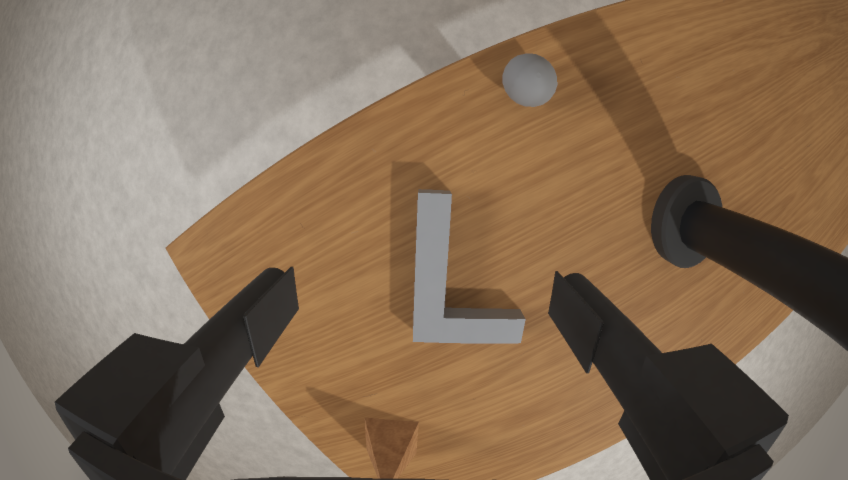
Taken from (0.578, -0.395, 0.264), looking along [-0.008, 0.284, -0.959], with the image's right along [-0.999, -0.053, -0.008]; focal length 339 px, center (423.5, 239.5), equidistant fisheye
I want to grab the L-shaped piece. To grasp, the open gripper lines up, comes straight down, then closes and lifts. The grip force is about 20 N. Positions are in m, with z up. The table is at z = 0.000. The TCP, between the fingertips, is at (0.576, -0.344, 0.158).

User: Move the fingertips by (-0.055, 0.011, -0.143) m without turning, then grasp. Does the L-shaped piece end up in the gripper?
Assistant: No.

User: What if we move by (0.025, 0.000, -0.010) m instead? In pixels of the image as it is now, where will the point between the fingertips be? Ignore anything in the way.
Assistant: (356, 278)

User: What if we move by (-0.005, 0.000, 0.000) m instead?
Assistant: (438, 293)

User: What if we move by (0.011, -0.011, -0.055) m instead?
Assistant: (403, 223)

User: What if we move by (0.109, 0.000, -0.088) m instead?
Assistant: (255, 220)
